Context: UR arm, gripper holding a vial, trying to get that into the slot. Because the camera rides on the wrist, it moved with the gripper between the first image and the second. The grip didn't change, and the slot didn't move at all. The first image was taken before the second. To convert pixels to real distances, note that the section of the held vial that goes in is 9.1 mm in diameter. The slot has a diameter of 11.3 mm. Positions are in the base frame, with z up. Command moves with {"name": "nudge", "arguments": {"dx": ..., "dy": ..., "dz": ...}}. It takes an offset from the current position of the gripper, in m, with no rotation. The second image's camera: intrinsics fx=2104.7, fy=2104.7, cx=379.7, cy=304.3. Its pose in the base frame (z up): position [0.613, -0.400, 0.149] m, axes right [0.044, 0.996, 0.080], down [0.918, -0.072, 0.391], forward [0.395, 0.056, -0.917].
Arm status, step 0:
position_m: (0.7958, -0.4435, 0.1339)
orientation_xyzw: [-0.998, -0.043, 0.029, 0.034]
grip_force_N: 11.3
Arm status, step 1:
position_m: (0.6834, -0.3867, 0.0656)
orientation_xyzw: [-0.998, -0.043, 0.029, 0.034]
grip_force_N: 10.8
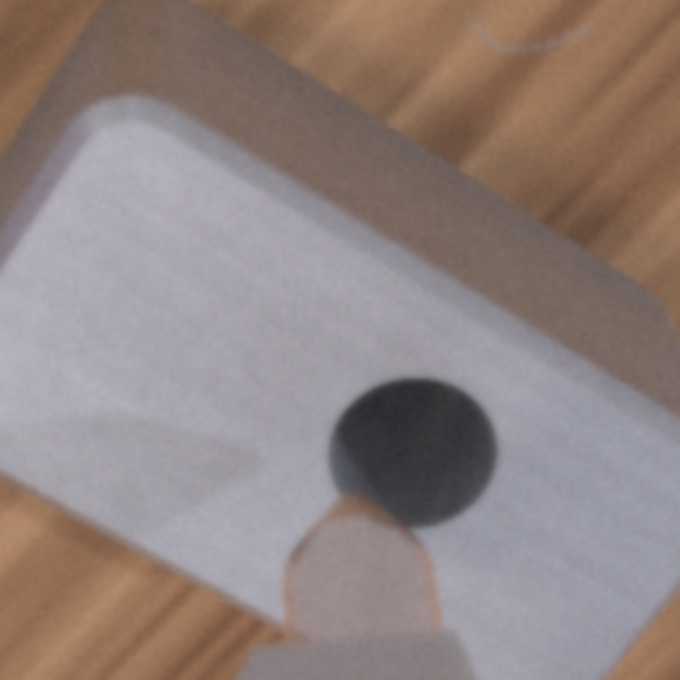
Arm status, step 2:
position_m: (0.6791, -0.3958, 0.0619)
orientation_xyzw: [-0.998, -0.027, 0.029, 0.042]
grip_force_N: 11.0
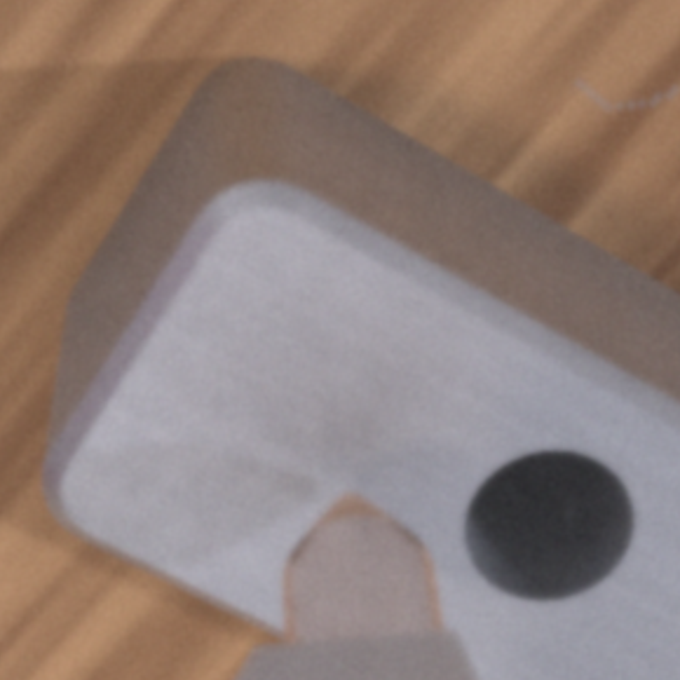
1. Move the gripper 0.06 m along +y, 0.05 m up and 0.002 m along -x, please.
{"name": "nudge", "arguments": {"dx": -0.0020, "dy": 0.0600, "dz": 0.0500}}
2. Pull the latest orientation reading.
[-0.998, -0.027, 0.029, 0.042]
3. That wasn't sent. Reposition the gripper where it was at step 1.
{"name": "nudge", "arguments": {"dx": 0.0043, "dy": 0.0091, "dz": 0.0037}}
